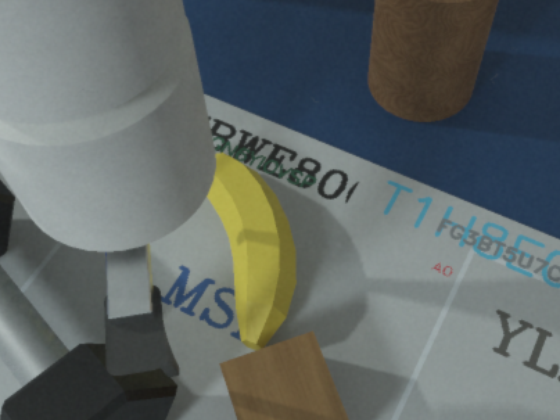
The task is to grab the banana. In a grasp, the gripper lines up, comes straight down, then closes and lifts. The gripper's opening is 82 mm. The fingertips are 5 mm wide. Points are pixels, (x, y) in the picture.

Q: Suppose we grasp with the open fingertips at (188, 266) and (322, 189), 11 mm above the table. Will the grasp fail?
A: No.
